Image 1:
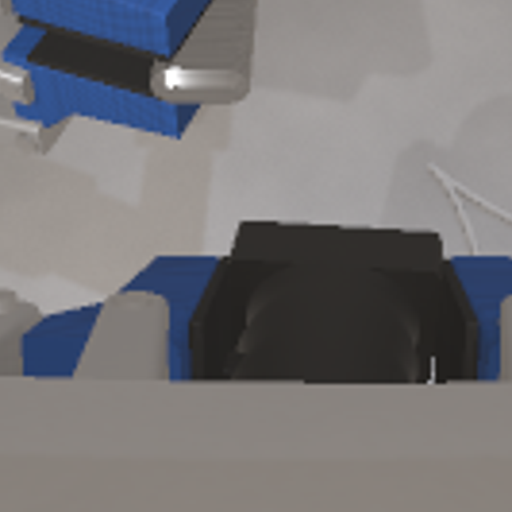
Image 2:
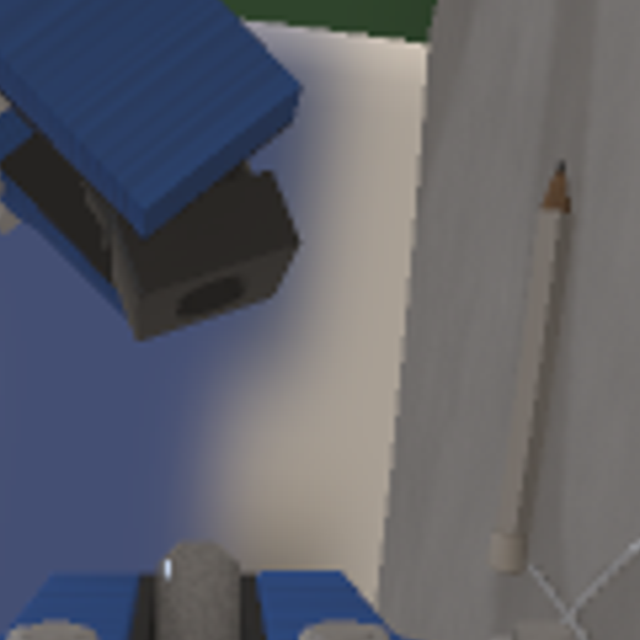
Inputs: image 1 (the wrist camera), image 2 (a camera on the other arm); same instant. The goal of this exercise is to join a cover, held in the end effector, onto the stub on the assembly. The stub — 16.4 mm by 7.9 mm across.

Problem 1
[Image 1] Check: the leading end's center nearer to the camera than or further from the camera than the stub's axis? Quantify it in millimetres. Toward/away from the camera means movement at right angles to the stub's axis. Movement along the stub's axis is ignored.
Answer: further, 0.9 mm

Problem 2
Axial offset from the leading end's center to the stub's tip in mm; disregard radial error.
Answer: 33.6 mm

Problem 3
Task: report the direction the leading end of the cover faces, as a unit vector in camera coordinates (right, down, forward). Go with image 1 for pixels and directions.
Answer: [0.11, -0.56, 0.82]

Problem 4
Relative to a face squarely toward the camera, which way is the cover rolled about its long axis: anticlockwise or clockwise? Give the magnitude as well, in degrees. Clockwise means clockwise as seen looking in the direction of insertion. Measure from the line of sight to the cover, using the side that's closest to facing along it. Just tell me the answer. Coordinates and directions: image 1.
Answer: anticlockwise, 5.2 deg

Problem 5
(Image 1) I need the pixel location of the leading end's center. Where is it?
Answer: (338, 282)

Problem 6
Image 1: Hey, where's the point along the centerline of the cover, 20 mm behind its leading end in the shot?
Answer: (324, 378)

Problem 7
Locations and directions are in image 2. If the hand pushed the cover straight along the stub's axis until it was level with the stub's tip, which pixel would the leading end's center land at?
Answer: (215, 573)

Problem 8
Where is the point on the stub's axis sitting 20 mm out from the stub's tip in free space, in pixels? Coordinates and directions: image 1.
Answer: (187, 193)

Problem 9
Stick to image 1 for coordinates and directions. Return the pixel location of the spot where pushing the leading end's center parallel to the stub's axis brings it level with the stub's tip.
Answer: (338, 107)

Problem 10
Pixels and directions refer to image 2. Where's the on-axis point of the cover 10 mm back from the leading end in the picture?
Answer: (185, 221)

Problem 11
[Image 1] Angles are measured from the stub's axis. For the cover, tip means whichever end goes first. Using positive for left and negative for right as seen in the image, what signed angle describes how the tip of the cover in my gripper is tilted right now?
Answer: -6.6°

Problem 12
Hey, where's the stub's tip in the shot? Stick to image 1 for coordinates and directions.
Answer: (199, 95)

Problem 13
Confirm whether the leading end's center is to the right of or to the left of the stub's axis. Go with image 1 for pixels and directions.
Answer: right

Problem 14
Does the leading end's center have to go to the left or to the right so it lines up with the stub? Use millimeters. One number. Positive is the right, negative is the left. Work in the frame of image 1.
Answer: -22.6

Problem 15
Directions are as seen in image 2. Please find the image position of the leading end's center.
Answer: (213, 296)

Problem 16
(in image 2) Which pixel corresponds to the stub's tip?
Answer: (198, 549)

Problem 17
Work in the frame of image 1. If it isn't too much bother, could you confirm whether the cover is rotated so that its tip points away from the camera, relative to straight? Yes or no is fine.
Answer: Yes

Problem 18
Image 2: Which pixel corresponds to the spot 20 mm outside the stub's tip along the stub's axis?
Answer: (197, 355)

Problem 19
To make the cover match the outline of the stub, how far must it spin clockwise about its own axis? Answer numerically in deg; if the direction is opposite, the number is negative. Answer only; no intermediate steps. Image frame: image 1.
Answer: 2.6

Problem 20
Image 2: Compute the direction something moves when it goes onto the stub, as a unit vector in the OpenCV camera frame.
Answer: [0.00, 1.00, -0.10]
